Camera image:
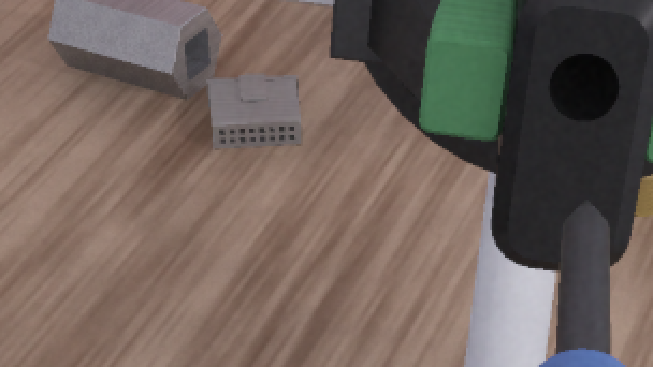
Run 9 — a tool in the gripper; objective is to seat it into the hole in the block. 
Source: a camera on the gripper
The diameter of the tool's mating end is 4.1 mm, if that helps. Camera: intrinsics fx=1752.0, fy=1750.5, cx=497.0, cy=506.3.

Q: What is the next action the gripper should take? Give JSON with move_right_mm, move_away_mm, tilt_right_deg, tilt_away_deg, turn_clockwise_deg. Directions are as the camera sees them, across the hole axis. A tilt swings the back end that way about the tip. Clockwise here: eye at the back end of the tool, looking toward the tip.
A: {"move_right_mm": 0.0, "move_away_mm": -4.0, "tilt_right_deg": 1, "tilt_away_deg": -1, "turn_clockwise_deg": 0}
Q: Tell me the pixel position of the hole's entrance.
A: [584, 87]
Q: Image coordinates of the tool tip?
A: [586, 203]
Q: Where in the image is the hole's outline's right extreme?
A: [619, 86]
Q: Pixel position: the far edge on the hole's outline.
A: [584, 121]
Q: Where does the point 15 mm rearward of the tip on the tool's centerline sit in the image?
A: [584, 277]
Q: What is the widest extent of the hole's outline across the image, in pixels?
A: 70
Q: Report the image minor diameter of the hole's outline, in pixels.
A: 68
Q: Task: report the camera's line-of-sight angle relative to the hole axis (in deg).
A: 19
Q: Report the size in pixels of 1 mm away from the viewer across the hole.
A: 10.1
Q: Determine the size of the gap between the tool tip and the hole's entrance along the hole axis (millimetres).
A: 19.3
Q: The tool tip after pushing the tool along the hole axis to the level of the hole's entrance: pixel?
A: [585, 127]
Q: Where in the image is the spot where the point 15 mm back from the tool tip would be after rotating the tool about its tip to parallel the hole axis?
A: [587, 274]
